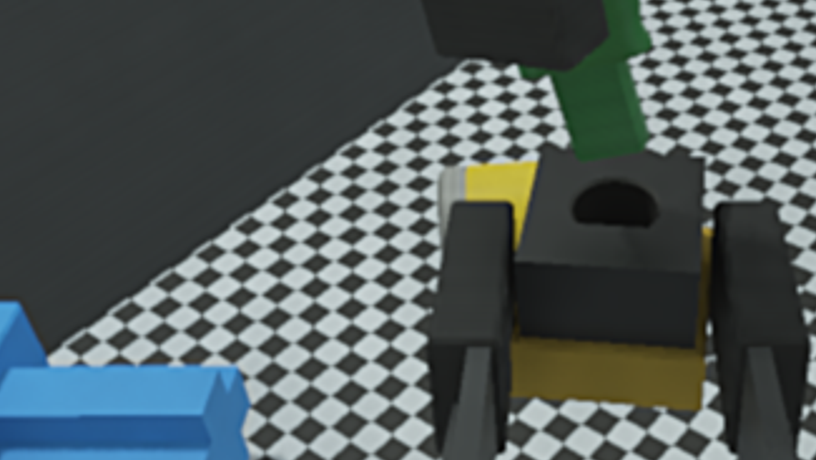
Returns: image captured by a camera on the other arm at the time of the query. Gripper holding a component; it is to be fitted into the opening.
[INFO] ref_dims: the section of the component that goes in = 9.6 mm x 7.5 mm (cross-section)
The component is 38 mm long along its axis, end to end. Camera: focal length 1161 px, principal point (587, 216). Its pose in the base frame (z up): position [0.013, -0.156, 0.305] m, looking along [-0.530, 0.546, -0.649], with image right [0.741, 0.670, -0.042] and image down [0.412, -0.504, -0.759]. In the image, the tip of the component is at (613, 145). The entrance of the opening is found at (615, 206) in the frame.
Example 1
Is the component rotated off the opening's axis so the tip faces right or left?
Right
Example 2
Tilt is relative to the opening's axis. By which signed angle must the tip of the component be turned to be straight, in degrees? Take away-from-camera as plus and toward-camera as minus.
+7°
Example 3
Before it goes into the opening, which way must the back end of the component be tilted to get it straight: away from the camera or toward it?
The back end must be tilted 7° toward the camera.
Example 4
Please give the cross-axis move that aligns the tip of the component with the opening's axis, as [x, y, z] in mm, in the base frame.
[0.6, -0.2, 0.0]
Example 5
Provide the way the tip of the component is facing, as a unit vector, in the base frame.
[0.25, 0.07, -0.97]
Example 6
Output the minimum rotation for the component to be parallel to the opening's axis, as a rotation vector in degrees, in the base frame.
[-5, 16, 0]
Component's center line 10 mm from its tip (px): (590, 74)
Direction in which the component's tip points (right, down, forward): [0.28, 0.80, 0.53]
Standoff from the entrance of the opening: 9 mm
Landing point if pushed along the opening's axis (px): (613, 203)
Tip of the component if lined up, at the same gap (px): (615, 148)
